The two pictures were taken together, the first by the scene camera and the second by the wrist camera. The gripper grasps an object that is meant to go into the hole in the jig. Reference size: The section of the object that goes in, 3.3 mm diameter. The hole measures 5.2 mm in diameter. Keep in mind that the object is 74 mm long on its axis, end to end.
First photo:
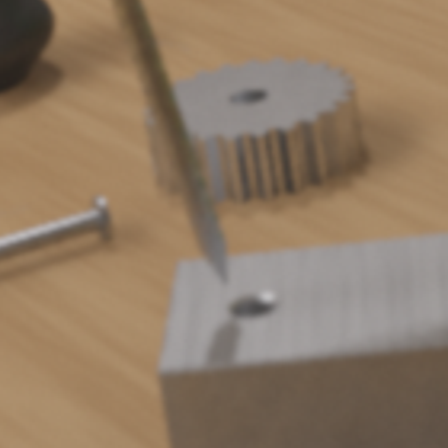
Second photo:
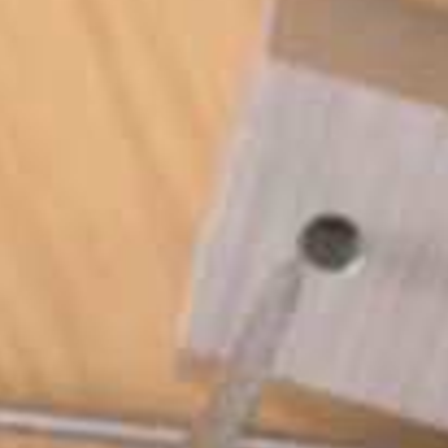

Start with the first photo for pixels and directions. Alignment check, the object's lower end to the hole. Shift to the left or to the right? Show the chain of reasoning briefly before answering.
Tip at (225, 283), hole at (253, 306)
Gap along the axis ≈ 3.4 mm
Pushed straight in, it lands at (230, 310)
Its miss has a component of 23.8 px to the left
Scale that way ≈ 8.74 px/mm
Offset = 23.8 / 8.74 = 2.7 mm
=> right

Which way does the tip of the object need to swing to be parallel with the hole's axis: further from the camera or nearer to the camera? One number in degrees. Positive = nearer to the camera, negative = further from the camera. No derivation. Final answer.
2

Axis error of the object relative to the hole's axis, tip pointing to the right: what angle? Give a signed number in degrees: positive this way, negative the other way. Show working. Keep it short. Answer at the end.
Tip at (225, 283)
30 mm back along its center line: (143, 49)
If it were straight, that would be at (186, 36)
The difference has a component of 44.0 px to the left
At about 9.09 px/mm, that's 44.0 / 9.09 = 4.8 mm
Its back end leans asin(4.8 / 30) = 9° that way, so its tip points to the right
=> 9
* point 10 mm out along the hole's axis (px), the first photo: (241, 226)
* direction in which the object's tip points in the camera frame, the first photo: [0.31, 0.90, 0.29]
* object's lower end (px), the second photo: (298, 258)
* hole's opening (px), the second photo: (331, 246)
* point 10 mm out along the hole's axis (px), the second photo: (328, 299)
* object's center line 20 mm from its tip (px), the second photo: (244, 370)
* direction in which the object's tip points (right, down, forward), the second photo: [0.28, -0.26, 0.92]
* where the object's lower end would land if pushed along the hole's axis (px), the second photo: (299, 241)

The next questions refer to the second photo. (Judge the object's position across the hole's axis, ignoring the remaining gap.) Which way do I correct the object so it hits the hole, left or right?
right

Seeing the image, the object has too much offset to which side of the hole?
The left
